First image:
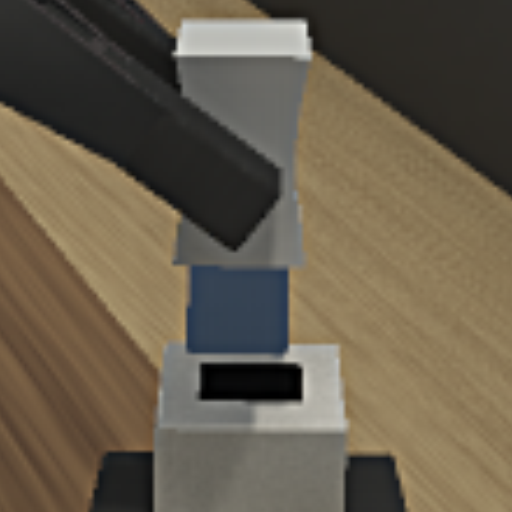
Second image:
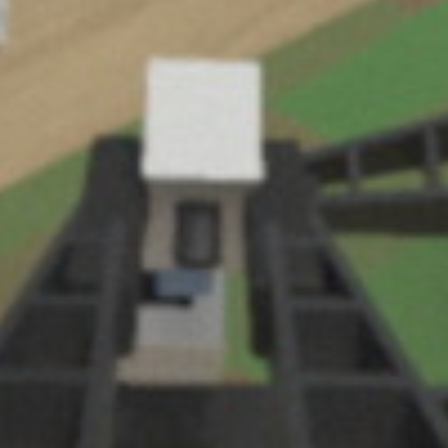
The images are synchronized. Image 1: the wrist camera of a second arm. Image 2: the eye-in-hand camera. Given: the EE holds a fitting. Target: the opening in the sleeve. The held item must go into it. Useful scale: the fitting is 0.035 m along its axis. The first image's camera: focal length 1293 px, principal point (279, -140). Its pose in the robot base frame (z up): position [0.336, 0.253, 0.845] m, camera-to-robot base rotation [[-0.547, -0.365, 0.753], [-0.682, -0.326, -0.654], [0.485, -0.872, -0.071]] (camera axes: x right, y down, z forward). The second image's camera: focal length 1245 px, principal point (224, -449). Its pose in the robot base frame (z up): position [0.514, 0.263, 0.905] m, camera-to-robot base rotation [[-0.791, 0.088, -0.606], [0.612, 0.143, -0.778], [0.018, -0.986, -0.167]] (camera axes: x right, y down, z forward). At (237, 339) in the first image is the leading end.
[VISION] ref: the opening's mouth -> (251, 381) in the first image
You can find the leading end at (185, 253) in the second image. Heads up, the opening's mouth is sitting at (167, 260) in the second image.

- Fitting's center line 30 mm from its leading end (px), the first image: (242, 78)
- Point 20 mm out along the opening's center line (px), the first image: (254, 217)
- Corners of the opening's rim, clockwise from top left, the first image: (202, 363), (299, 364), (301, 400), (200, 399)
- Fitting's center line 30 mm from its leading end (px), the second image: (200, 137)
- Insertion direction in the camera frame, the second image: [-0.12, 0.79, 0.60]
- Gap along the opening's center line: 6.4 mm
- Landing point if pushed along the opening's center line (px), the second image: (181, 274)
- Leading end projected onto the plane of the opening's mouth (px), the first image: (236, 391)
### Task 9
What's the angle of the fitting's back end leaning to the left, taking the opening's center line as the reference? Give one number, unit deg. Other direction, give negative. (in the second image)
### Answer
2
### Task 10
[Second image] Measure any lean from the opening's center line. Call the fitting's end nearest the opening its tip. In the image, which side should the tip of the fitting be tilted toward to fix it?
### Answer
Left
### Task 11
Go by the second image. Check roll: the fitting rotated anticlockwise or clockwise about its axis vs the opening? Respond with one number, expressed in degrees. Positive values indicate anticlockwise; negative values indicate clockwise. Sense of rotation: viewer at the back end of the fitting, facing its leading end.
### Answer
0
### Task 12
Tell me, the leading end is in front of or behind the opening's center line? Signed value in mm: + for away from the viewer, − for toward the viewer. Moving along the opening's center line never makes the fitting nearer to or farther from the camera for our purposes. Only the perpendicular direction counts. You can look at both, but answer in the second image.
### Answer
-1.3
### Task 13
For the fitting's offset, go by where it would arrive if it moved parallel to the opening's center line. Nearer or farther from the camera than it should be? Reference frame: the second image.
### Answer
nearer
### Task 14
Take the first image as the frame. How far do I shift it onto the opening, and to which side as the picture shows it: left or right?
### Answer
1.6 mm to the right
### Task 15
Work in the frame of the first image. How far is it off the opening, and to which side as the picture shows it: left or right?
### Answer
1.6 mm to the left
